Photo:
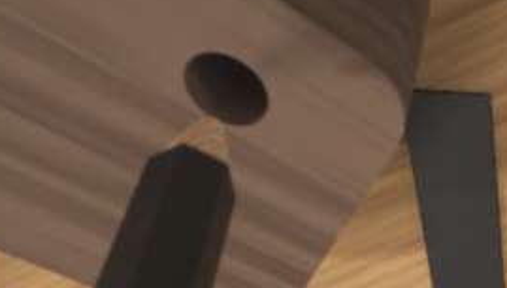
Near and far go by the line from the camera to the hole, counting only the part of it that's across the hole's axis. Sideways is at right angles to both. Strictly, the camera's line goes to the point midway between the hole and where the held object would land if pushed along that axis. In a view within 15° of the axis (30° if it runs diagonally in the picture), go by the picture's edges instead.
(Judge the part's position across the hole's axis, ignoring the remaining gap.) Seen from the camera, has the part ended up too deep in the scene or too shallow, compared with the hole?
Too shallow

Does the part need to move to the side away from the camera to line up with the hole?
Yes

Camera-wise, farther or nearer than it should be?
Nearer

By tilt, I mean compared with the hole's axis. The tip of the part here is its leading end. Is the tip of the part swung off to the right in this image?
No.

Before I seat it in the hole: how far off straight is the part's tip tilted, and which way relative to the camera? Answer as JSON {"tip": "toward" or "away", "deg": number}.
{"tip": "away", "deg": 4}

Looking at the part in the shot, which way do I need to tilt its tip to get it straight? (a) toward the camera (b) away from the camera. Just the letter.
a

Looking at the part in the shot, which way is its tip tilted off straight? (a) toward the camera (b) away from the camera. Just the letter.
b
